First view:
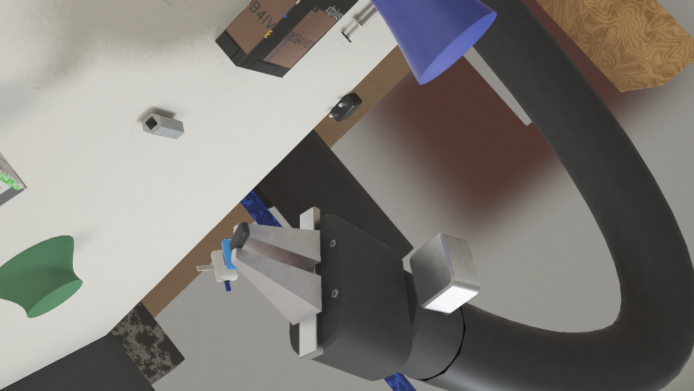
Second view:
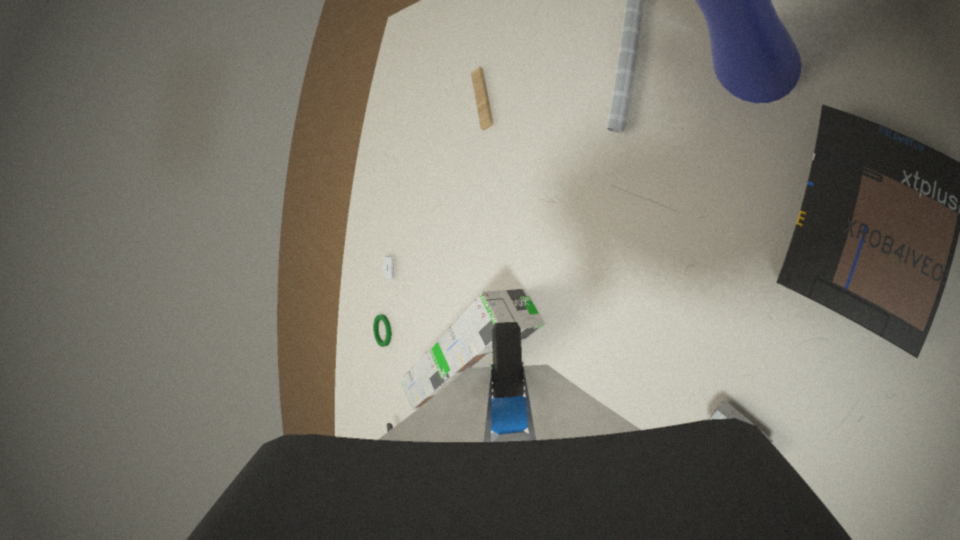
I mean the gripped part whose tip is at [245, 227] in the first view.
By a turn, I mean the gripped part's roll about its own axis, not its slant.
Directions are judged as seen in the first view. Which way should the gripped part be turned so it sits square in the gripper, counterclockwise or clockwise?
clockwise

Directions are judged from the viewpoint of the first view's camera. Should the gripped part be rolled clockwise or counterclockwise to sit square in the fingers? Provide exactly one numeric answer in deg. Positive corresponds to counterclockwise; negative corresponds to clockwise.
-17

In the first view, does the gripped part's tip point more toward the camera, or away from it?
toward

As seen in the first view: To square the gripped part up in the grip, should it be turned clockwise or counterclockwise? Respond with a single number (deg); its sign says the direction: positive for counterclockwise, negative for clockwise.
-17
